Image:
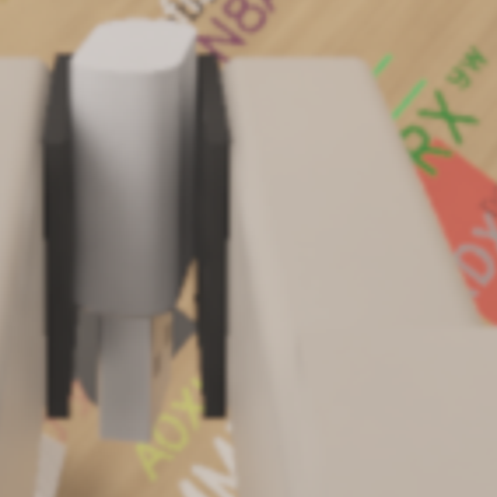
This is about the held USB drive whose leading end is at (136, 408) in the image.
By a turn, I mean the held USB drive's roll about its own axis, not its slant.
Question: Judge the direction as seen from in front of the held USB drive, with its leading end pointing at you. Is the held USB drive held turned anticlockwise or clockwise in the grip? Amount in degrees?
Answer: anticlockwise, 10°
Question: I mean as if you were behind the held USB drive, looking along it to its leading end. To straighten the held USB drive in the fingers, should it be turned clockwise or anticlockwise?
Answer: anticlockwise
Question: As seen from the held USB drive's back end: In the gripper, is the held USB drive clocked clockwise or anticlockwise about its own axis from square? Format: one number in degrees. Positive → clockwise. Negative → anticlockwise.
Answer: 10
